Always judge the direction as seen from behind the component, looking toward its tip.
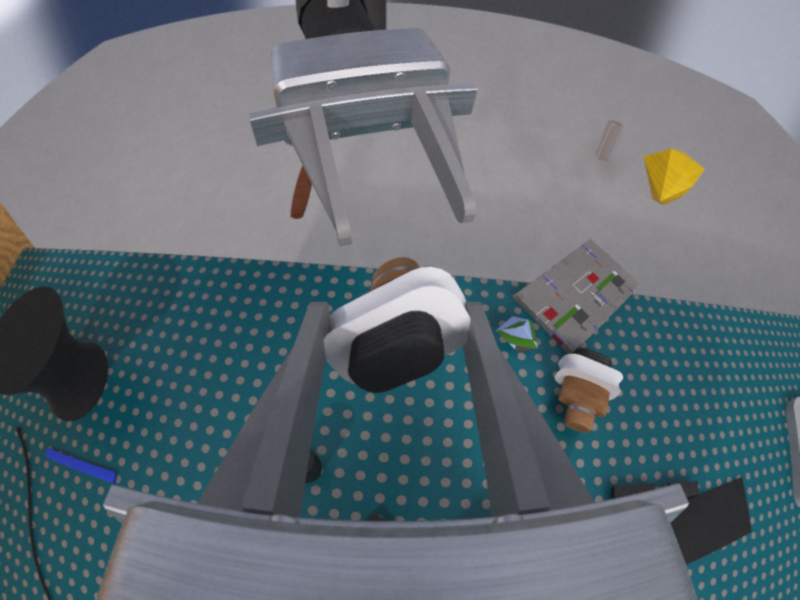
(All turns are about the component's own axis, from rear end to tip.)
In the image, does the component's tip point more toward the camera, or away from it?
Away
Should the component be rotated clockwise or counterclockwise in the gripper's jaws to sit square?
Clockwise
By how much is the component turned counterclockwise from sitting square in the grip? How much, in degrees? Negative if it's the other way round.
31
